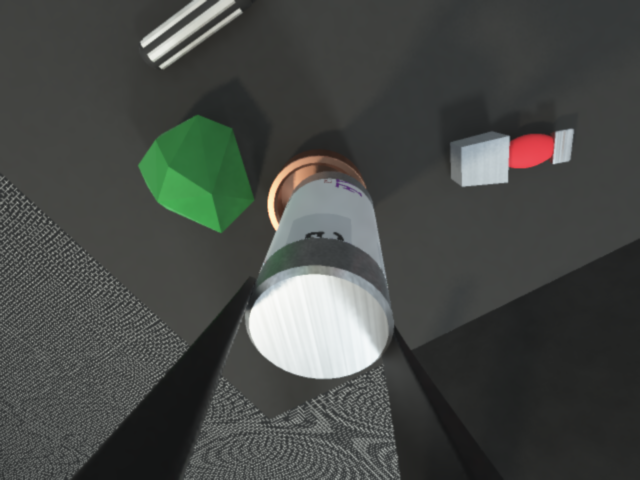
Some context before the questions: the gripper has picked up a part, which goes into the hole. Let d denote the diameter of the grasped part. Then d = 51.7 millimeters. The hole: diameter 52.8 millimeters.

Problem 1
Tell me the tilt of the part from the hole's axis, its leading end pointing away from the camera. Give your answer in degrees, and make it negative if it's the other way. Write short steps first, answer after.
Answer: Leading end at (330, 211)
50 mm back along its center line: (325, 255)
If it were straight, that would be at (330, 247)
The difference has a component of 8.0 px farther from the camera
At about 1.9 px/mm, that's 8.0 / 1.9 = 4.2 mm
Its rear end leans asin(4.2 / 50) = 5° that way, so its leading end points closer to the camera
=> -5
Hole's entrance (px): (318, 207)
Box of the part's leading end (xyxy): [291, 173, 369, 245]
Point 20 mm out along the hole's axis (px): (317, 218)
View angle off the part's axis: 24 deg
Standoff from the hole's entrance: 8.9 mm
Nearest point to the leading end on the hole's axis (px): (317, 212)
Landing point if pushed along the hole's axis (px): (330, 207)
